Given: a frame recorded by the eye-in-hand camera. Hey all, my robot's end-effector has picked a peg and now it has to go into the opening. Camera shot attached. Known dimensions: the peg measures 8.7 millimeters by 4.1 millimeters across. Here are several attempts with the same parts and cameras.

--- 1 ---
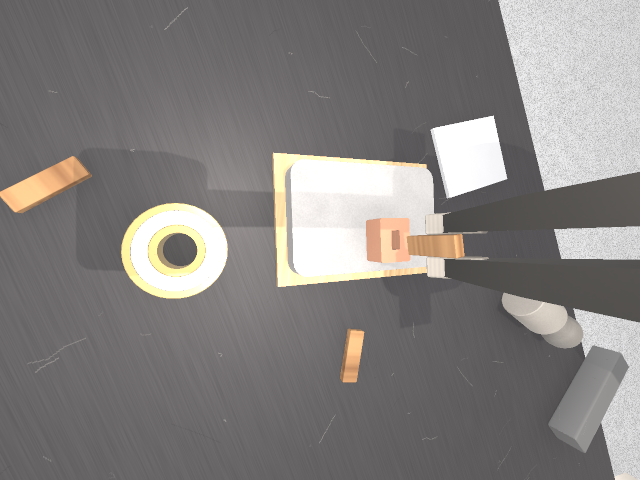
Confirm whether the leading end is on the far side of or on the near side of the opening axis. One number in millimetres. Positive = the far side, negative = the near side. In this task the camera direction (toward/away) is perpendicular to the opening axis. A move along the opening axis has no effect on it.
3.3
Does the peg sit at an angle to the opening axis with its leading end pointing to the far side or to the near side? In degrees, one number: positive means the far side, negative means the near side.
0
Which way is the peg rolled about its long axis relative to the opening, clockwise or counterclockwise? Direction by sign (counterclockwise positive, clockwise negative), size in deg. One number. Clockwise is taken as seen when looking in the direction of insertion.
6
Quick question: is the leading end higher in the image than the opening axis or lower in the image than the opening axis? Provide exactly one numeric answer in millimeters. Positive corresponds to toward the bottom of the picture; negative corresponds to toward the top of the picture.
2.3
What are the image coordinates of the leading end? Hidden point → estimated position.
(410, 245)
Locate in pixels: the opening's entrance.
(395, 240)
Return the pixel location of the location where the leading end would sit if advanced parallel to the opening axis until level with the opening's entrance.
(401, 244)

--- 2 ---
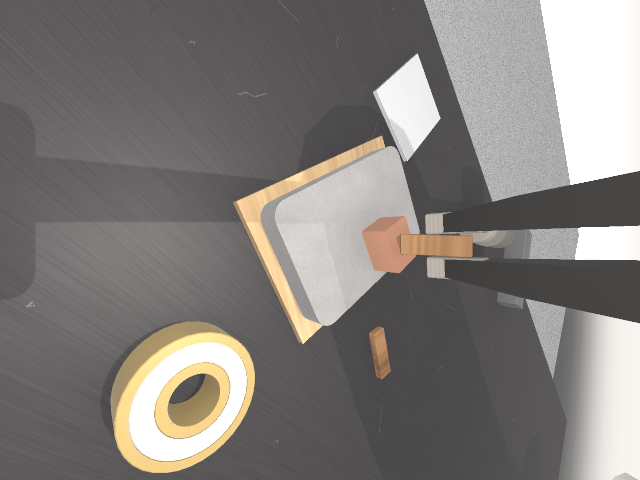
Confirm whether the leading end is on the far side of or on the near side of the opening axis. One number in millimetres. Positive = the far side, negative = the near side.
-2.9
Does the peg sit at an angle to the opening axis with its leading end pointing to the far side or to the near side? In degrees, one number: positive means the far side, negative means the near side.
-26
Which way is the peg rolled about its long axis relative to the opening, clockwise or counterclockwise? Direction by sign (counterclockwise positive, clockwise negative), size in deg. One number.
-25
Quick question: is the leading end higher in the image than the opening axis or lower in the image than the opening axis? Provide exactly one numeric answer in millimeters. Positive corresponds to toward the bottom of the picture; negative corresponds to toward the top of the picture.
-0.3
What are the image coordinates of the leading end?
(400, 243)
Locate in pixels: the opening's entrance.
(401, 244)
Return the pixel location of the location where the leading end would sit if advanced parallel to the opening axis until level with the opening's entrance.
(397, 243)

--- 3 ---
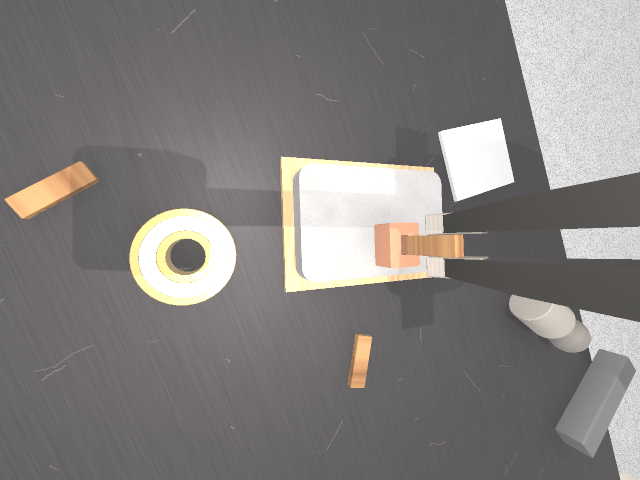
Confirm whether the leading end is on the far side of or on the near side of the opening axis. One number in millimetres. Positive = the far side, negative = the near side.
0.0
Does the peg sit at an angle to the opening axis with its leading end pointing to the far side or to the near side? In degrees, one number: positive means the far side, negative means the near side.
0
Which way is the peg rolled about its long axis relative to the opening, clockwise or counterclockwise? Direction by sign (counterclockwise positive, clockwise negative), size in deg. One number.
0
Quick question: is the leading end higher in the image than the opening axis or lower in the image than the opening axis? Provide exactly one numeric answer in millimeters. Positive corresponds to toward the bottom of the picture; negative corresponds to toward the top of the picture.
0.0
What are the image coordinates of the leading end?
(410, 245)
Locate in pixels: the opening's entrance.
(405, 244)
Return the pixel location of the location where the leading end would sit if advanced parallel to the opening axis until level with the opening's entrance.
(405, 244)

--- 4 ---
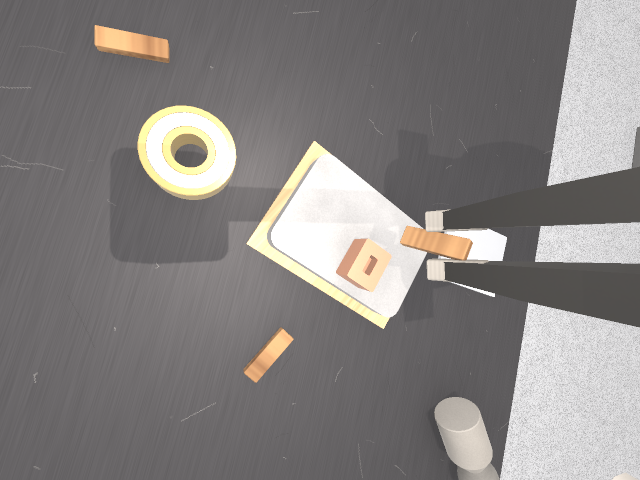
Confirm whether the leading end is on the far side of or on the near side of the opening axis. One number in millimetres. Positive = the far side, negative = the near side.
8.7
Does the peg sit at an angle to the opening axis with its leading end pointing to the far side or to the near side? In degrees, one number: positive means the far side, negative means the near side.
-22
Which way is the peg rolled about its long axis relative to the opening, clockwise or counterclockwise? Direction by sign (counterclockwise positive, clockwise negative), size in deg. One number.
10
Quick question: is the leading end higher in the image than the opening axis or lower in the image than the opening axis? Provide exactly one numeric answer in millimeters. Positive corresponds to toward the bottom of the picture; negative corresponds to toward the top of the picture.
-14.9
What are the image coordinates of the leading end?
(404, 235)
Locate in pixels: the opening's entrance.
(370, 265)
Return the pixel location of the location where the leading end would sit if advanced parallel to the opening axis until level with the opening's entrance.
(386, 236)

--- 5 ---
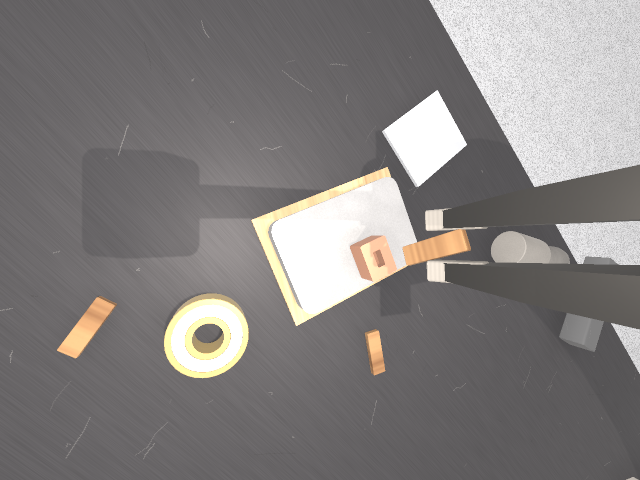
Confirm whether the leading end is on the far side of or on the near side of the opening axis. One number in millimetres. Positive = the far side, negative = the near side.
-2.9
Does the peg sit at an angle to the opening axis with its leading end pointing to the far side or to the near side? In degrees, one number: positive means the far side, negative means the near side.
-15
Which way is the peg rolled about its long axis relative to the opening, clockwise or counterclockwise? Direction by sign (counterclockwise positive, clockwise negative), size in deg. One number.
-21
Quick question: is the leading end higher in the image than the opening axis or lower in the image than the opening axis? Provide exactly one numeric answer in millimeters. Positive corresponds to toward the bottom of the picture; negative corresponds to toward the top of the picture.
-2.7
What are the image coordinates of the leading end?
(406, 256)
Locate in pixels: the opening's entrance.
(379, 258)
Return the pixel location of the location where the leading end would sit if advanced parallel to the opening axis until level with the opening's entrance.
(375, 253)
